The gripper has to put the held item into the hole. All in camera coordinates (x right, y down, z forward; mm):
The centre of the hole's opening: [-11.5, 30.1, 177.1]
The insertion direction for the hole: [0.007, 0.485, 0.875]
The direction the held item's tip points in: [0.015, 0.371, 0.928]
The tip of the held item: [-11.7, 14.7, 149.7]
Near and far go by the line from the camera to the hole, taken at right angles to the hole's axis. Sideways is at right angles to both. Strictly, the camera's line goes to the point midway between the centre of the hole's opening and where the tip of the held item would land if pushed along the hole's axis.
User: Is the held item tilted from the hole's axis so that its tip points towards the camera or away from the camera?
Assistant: away
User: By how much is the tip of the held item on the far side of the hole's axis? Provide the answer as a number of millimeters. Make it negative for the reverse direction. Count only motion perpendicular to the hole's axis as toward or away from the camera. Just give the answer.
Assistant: 0
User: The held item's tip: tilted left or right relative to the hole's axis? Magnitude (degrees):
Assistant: right, 2°
